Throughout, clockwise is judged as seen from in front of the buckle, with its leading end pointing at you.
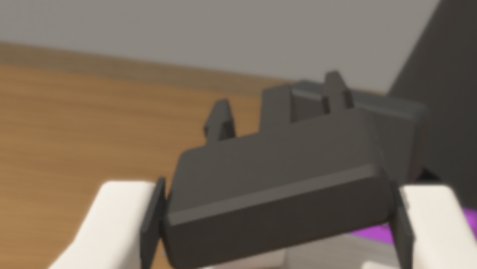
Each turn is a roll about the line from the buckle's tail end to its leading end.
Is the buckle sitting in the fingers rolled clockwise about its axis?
Yes
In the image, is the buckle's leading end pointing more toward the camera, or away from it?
Away
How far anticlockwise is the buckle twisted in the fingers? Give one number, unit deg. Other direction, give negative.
-16
